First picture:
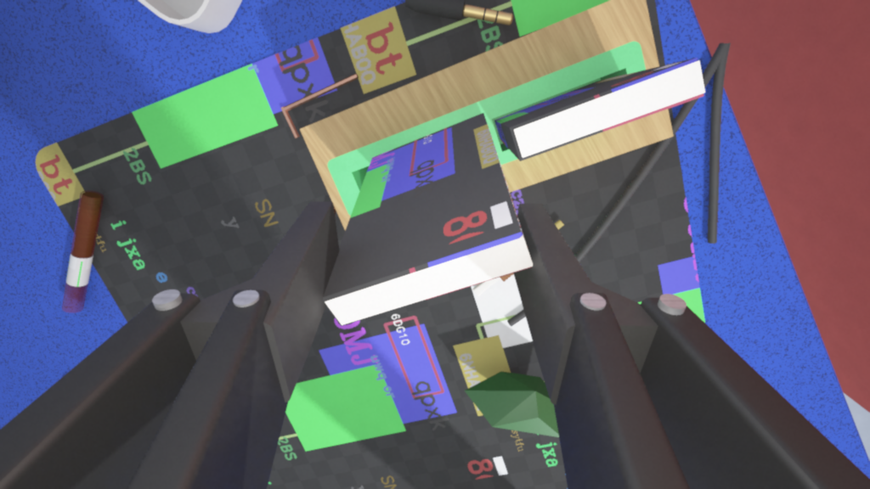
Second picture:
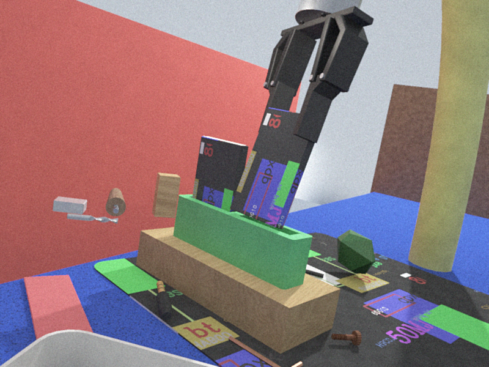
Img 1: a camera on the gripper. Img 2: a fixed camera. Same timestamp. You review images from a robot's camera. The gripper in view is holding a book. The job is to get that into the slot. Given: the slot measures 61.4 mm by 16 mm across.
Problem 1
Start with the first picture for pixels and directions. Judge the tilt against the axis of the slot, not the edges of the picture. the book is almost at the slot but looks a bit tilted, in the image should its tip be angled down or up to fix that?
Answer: its tip should be angled down.
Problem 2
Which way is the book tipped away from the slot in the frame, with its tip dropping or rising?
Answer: rising
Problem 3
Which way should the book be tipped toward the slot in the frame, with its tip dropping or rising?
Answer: dropping
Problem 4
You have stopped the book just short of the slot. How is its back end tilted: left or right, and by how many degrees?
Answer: Right, 4.4°
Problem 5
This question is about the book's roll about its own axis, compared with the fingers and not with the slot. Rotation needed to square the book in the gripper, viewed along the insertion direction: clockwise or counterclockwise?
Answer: Clockwise
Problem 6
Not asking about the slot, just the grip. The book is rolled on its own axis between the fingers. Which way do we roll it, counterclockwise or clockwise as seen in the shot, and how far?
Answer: Clockwise, 22.8°
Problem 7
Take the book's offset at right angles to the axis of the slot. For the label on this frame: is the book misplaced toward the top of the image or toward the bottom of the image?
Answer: Top
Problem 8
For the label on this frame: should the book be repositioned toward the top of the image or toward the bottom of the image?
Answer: Bottom
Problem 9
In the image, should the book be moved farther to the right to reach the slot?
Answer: No
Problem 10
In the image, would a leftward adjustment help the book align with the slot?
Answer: Yes
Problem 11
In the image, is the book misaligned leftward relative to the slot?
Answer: No
